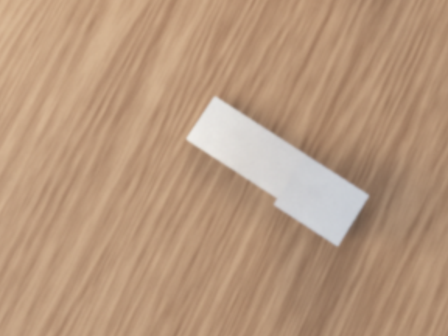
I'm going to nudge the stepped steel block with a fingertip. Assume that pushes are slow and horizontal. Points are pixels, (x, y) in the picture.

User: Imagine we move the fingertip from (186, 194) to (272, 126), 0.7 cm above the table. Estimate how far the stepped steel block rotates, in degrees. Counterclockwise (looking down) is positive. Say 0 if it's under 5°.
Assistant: -46
